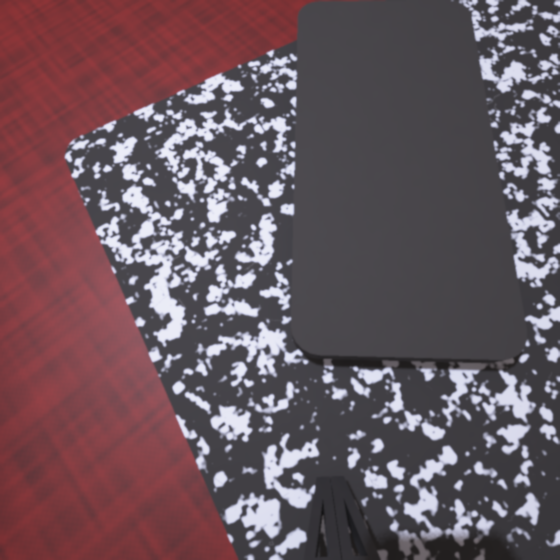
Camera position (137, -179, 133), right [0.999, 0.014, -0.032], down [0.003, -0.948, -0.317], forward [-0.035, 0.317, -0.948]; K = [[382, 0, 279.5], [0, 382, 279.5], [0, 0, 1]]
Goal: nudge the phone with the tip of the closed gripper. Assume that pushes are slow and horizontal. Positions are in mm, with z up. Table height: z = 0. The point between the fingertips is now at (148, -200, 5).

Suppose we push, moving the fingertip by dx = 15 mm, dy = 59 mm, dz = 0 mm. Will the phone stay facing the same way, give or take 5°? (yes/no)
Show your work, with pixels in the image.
The push goes from (330, 483) to (368, 292).
In the image, it goes mostly up.
The center of mass is at (390, 156).
The push's line passes through the center of mass.
Pushing up, through the center of mass, slides it with almost no turn.
Answer: yes

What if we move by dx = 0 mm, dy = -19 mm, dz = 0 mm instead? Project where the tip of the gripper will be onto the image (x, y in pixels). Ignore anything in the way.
(331, 558)

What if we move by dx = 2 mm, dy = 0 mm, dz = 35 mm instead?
(354, 515)

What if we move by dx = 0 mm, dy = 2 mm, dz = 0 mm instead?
(329, 474)
